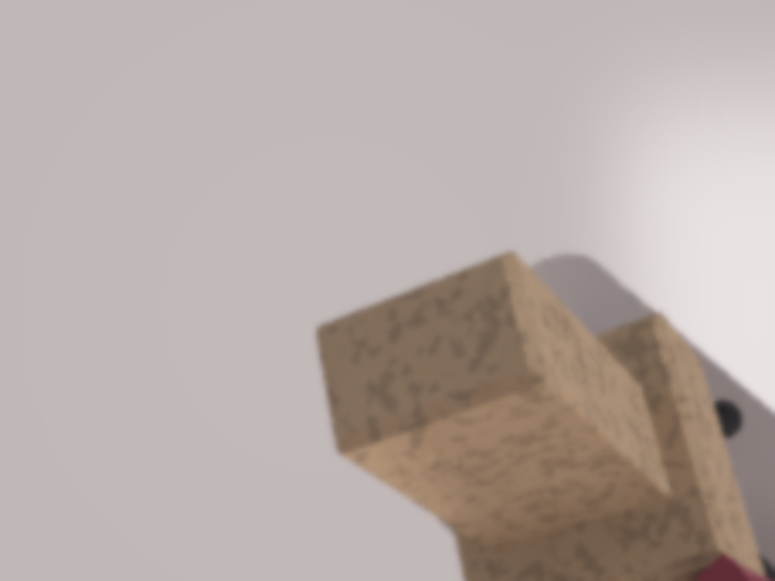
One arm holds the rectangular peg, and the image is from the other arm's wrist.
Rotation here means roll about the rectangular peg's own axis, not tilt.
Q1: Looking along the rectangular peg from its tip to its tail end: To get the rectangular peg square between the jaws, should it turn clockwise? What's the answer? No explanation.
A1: no
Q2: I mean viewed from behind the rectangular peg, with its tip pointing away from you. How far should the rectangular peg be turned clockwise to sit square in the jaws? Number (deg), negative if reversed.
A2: 30
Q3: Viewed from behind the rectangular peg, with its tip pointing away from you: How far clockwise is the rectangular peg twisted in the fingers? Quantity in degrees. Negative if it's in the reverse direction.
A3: -30
